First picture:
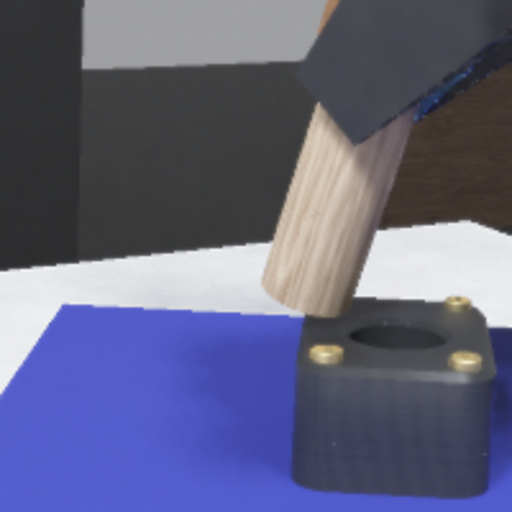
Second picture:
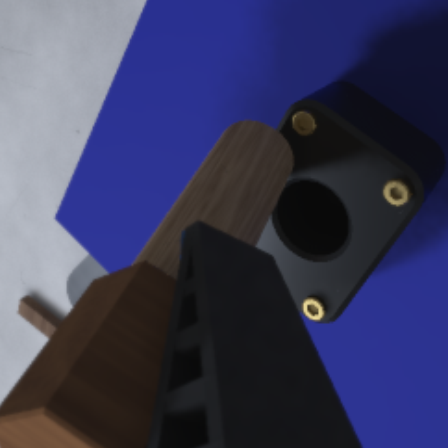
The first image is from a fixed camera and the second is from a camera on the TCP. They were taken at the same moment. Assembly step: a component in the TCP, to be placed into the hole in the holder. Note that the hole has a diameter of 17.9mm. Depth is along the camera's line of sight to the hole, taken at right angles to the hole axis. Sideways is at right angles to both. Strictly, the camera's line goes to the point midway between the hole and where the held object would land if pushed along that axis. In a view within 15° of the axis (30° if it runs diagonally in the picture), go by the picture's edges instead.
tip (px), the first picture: (306, 292)
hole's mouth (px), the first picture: (397, 333)
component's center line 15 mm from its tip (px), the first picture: (329, 222)
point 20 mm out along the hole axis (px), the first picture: (403, 226)
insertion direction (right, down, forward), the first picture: [-0.05, 0.99, 0.15]
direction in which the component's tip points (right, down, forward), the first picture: [-0.30, 0.91, 0.29]
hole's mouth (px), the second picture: (310, 220)
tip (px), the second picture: (255, 154)
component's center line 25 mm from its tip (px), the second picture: (214, 225)
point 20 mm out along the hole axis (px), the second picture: (270, 258)
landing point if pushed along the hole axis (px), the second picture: (265, 148)
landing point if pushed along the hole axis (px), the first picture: (304, 316)
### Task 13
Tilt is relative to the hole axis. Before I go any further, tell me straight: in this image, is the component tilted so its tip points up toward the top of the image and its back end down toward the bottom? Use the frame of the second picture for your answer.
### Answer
Yes
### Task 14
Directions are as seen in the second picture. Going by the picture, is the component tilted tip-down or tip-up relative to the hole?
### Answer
tip-up
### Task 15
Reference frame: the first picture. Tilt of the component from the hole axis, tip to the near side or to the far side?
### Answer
far side
